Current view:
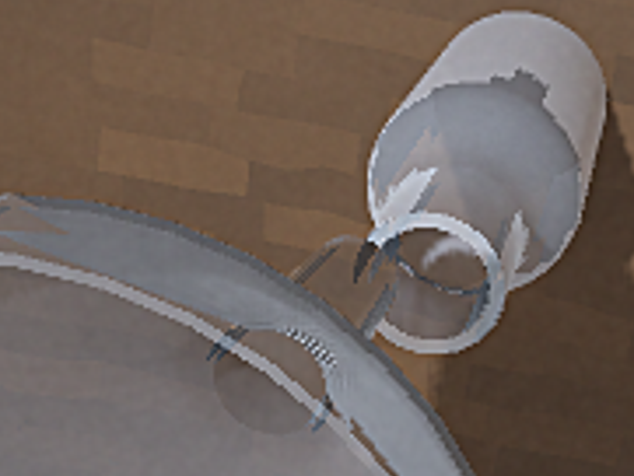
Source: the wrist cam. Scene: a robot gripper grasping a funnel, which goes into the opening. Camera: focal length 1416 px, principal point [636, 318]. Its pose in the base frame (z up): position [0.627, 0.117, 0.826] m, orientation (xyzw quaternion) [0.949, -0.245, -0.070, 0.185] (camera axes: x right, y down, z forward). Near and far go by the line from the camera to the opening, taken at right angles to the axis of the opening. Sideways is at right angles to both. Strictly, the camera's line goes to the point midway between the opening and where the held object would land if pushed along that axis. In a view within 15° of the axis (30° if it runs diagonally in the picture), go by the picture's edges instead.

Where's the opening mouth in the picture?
[429, 284]

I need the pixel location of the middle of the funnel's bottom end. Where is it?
[353, 277]

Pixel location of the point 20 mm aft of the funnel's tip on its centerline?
[298, 347]

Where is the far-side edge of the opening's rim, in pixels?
[402, 332]

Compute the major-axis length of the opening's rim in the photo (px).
122 px

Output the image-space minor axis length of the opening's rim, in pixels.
110 px

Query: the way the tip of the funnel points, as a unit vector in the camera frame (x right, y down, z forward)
[0.10, -0.38, 0.92]

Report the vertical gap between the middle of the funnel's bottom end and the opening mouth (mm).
22.1 mm

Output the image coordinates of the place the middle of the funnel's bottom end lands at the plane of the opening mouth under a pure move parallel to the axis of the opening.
[392, 217]

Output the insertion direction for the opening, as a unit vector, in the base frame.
[0.00, 0.00, -1.00]

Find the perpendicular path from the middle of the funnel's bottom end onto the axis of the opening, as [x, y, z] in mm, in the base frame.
[-0.9, -10.3, 0.0]

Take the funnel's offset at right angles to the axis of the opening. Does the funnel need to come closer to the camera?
No.

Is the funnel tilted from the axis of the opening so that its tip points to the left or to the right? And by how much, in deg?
right, 3°

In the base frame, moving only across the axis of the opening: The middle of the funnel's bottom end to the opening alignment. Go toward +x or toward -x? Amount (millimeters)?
-x, 0.9 mm
